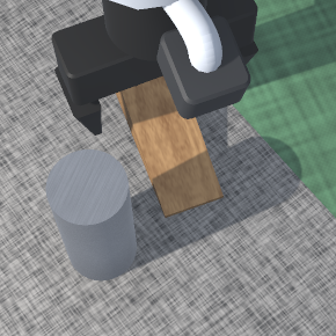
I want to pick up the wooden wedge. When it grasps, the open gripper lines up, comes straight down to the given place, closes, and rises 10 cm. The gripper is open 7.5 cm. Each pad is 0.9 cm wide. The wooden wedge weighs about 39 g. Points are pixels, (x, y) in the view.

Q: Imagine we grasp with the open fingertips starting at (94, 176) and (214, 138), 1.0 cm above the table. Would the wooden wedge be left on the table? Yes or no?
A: No
